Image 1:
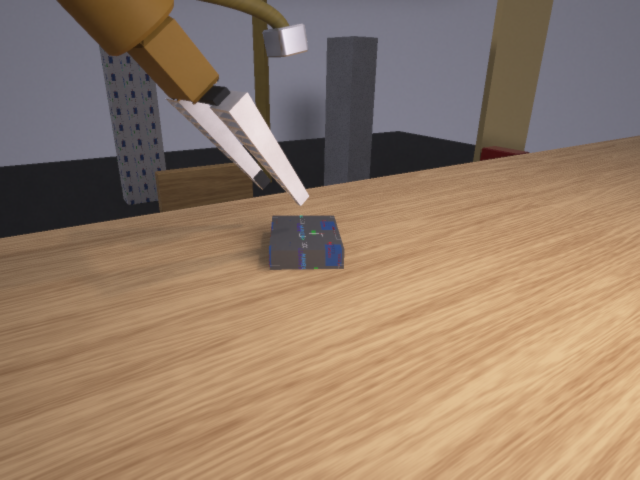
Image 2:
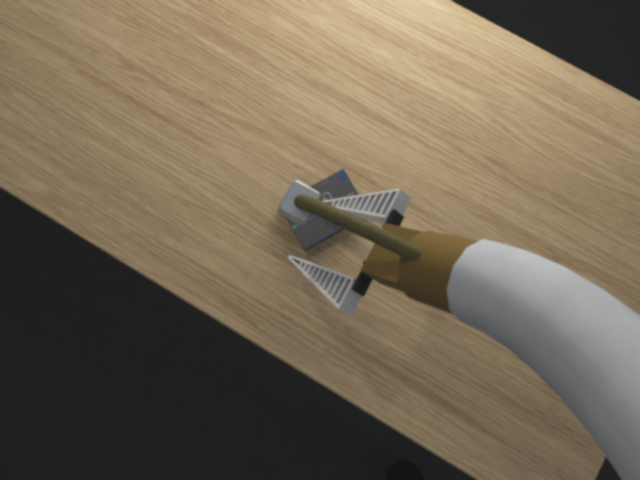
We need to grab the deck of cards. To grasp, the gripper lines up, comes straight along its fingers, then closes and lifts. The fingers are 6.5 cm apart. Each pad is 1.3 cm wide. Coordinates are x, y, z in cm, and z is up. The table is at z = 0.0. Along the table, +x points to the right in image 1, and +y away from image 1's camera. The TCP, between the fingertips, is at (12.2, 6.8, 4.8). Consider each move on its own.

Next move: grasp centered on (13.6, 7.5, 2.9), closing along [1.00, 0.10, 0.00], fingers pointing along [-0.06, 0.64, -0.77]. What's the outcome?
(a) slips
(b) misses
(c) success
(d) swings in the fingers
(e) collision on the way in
b

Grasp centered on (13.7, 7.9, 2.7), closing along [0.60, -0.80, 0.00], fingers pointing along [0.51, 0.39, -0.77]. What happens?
The fingers miss it, and close on air.

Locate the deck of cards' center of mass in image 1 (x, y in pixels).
(304, 239)

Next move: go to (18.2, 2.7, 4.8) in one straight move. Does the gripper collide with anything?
No.
